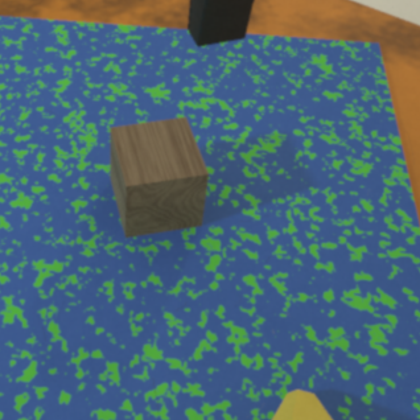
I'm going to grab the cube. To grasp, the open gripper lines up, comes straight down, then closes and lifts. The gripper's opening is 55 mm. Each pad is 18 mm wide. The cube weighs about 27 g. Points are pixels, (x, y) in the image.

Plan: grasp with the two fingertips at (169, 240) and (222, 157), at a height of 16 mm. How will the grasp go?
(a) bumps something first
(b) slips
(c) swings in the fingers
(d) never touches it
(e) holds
b
